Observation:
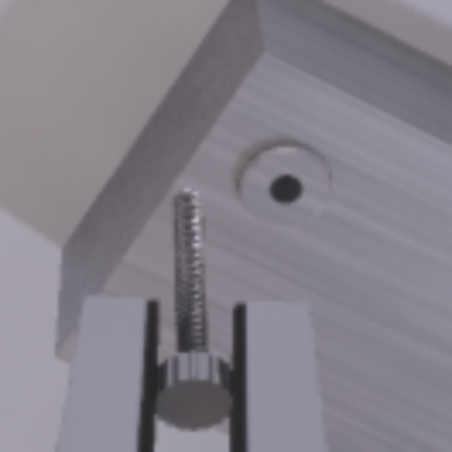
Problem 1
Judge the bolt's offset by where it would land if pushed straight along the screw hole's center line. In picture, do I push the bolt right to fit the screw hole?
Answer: Yes
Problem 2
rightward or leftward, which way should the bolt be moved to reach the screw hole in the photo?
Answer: rightward
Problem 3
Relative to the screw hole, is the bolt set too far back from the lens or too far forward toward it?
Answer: Too far forward toward the lens, 8 mm.
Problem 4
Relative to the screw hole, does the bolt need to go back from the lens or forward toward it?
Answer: Back from the lens, 8 mm.
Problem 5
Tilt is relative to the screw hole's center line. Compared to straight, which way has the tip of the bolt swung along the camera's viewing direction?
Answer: Toward the camera
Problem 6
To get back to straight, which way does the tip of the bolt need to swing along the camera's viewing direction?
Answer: Away from the camera
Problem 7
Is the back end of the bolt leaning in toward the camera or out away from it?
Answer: away
